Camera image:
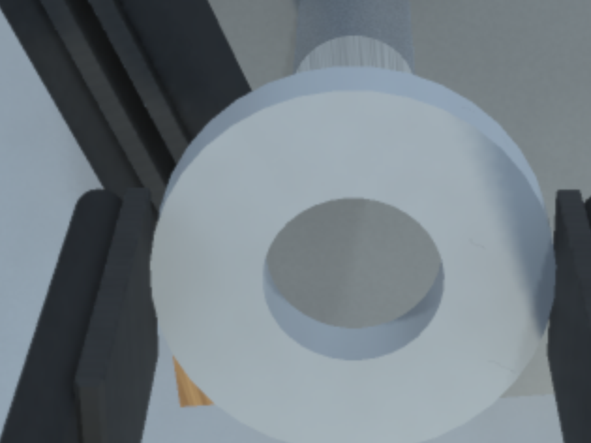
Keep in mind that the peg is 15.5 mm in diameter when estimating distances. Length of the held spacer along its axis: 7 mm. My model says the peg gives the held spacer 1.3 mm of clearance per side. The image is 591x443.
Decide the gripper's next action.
It's lined up and straight, so slide it straight on.
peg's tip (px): (354, 95)
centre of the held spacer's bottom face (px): (353, 250)
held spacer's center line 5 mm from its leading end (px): (353, 272)
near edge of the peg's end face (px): (354, 35)
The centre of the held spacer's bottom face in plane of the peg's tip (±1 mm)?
no
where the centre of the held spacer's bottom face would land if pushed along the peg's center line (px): (354, 95)
